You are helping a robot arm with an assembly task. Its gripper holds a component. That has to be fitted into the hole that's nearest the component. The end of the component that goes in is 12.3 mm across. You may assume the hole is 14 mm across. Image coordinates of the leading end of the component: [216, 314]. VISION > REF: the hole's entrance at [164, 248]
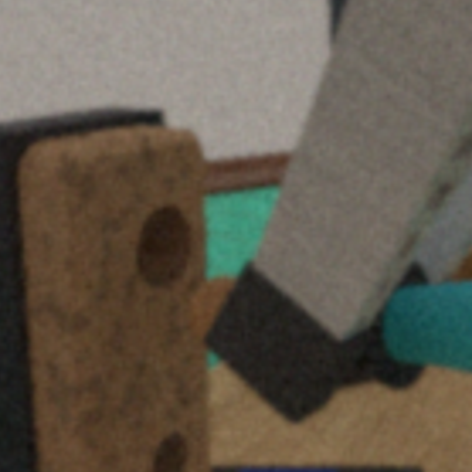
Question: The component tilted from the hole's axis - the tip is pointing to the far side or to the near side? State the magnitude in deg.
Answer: 8° to the far side
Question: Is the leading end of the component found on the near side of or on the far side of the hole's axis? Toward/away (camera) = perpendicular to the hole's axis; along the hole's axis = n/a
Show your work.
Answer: Tip at [216, 314], hole at [164, 248]
Gap along the axis ≈ 10.1 mm
Pushed straight in, it lands at [167, 304]
Its miss has a component of 13.0 px to the far side
Scale that way ≈ 3.87 px/mm
Offset = 13.0 / 3.87 = 3.4 mm
=> Far side
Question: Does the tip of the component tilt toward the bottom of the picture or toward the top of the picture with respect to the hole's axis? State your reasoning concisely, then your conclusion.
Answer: Tip at [216, 314]
30 mm back along its center line: [373, 322]
If it were straight, that would be at [385, 350]
The difference has a component of 25.4 px toward the top of the picture
At about 7.24 px/mm, that's 25.4 / 7.24 = 3.5 mm
Its back end leans asin(3.5 / 30) = 7° that way, so its tip points toward the bottom of the picture
=> Down
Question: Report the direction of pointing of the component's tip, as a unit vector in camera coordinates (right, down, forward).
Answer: [-0.63, -0.01, 0.77]
